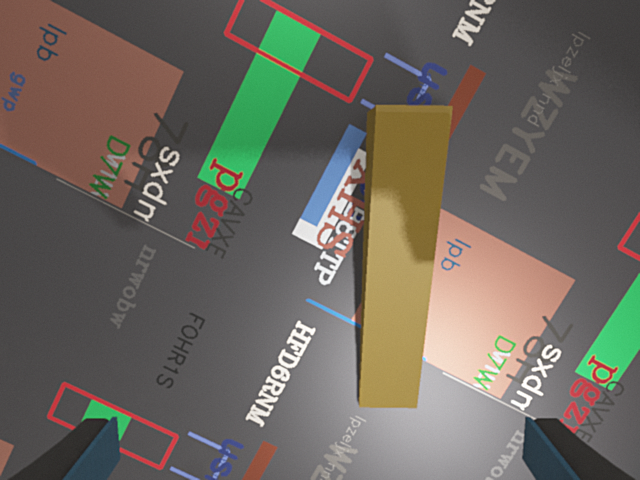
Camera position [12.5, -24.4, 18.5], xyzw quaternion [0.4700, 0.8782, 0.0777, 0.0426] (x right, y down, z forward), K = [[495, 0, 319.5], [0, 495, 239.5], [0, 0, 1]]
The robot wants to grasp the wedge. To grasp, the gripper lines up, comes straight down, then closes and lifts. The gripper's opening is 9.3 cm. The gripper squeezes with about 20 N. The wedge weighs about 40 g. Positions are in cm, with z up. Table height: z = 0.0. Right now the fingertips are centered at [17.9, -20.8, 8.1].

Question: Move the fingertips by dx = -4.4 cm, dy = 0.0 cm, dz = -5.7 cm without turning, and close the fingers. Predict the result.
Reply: The fingers miss it, and close on air.

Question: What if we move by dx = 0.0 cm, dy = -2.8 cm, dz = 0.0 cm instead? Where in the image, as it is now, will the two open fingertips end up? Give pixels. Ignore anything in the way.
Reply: [12, 374] and [425, 374]

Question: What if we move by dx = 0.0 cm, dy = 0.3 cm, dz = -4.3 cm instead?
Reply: [182, 364] and [476, 364]
